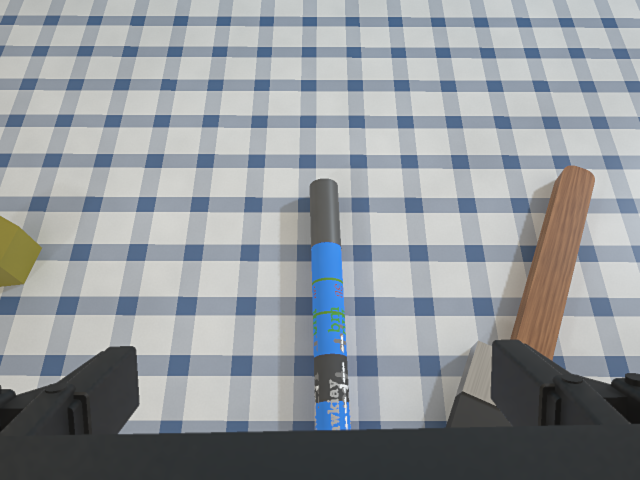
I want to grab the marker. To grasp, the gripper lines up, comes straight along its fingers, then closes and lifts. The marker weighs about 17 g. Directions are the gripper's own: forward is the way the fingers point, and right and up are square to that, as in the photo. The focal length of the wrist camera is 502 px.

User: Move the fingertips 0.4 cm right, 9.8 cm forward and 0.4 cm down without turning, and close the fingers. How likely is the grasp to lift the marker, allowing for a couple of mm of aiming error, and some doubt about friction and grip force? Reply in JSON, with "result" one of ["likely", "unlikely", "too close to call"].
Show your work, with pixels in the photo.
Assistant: Open fingertips: [216, 303] and [429, 300]
Their height above the table: 1.5 cm
Way in: clear.
The fingers overlap it by 0.7 cm from their tips.
Width at the pads: 1.4 cm
Once gripped, the pads press on it about 20° from head-on.
Weight: about 17 g
Center of mass: [328, 301]
The pads can hold that.
Answer: {"result": "likely"}
